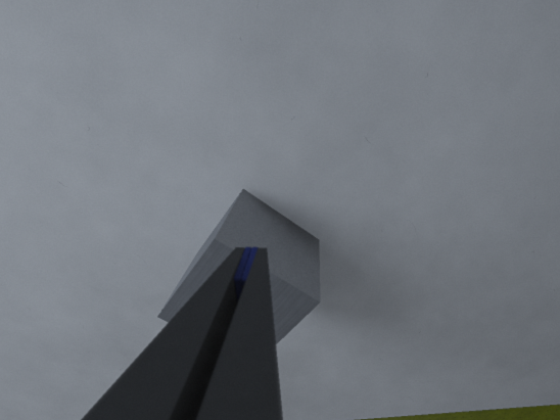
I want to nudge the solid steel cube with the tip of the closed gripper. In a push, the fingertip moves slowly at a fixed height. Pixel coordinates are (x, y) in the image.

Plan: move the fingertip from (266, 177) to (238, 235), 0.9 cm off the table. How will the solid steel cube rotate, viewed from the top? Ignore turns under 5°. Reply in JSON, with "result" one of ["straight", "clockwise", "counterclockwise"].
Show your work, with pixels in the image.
In the image, it goes mostly down.
The center of mass is at (248, 273). Projected to the push's height, it's at (255, 253).
The push's line passes left of the center of mass.
Pushing down, left of the center of mass, turns it counterclockwise.
Answer: {"result": "counterclockwise"}
